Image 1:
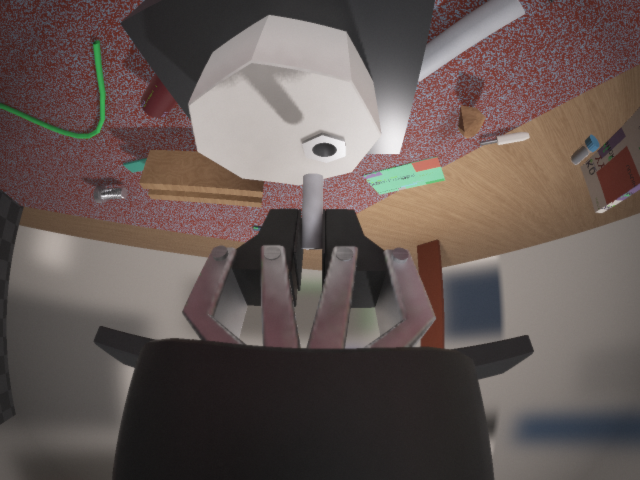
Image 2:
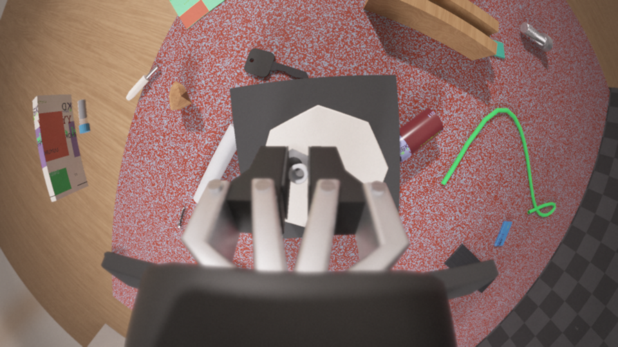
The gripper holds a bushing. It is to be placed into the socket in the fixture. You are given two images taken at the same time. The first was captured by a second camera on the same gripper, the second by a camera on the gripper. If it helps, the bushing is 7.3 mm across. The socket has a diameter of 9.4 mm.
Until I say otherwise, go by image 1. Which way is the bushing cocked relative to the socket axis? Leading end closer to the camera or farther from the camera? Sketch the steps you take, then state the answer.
Leading end at (313, 176)
20 mm back along its center line: (312, 232)
If it were straight, that would be at (311, 229)
The difference has a component of 3.7 px farther from the camera
At about 0.92 px/mm, that's 3.7 / 0.92 = 4.0 mm
Its rear end leans asin(4.0 / 20) = 12° that way, so its leading end points closer to the camera
Answer: closer

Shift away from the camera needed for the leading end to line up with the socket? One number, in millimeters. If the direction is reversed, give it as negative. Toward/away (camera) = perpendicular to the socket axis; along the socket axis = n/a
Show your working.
Image 1: leading end at (313, 176), socket at (324, 150)
Image 2: leading end at (300, 171), socket at (293, 165)
Let g be the gap along the axis, d the offset away from image 1's camera, and s the offset to the right in image 1
s ≈ -3.9 mm
In image 1 it looks 9.6 mm out along the axis: 0.81 g + 0.59 d + 0.01 s = 9.6
In image 2 it looks 1.8 mm out along the axis: 0.23 g - 0.94 d + 0.25 s = 1.8
Solving: g = 11.9 mm, d = 0.0 mm
Answer: 0.0

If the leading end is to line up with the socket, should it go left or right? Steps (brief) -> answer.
Leading end at (313, 176), socket at (324, 150)
Gap along the axis ≈ 11.9 mm
Pushed straight in, it lands at (314, 149)
Its miss has a component of 10.4 px left
Scale that way ≈ 2.65 px/mm
Offset = 10.4 / 2.65 = 3.9 mm
Answer: right

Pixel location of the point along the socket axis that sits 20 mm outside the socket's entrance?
(324, 197)

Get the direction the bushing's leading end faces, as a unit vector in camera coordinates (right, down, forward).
[0.01, -1.00, 0.08]

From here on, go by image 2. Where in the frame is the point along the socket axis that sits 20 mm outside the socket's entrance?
(290, 175)

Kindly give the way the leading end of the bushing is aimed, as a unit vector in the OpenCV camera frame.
[0.00, -0.05, 1.00]

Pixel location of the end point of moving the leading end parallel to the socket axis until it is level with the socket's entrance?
(301, 166)
